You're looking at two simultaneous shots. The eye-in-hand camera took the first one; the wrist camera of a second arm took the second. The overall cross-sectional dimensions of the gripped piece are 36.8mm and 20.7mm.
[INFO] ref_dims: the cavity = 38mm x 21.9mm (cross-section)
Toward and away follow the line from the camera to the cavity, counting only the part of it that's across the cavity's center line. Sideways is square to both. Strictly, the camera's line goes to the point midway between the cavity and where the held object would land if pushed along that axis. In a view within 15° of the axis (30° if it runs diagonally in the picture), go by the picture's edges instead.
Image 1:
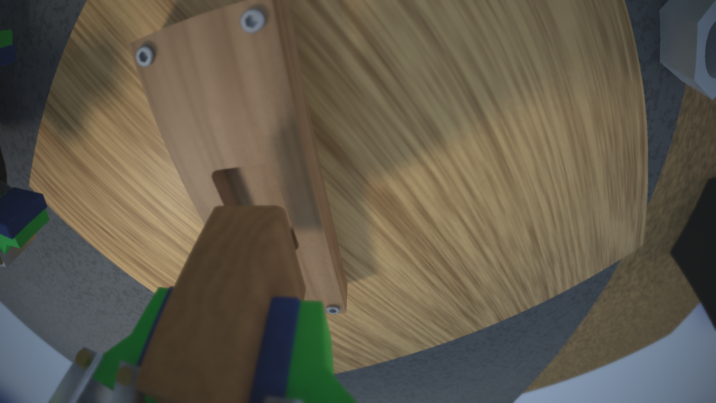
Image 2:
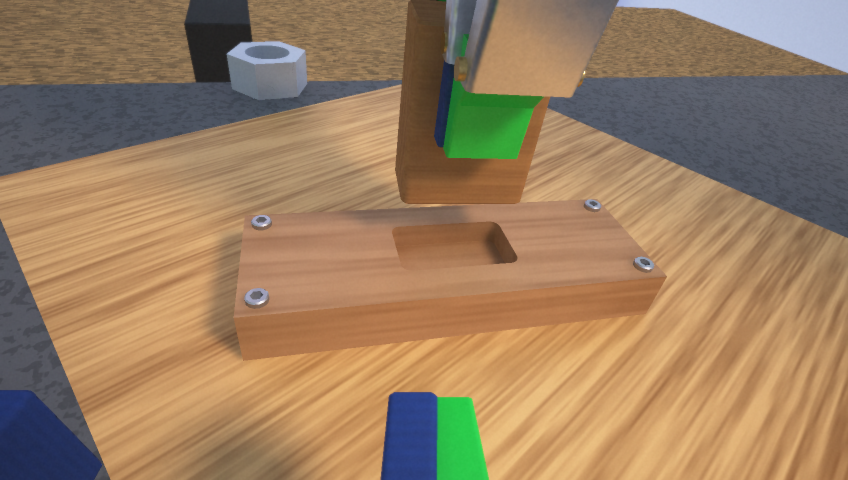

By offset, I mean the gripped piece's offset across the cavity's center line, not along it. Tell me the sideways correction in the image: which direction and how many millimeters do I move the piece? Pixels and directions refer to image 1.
Left, 6 mm
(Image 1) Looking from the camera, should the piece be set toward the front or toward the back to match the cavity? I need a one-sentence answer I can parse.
It should be set toward the back.
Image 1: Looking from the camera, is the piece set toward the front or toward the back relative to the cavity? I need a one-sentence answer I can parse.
It is set toward the front.
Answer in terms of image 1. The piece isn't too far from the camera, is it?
No, it isn't.
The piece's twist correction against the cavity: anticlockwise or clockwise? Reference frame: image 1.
The twist correction is anticlockwise.
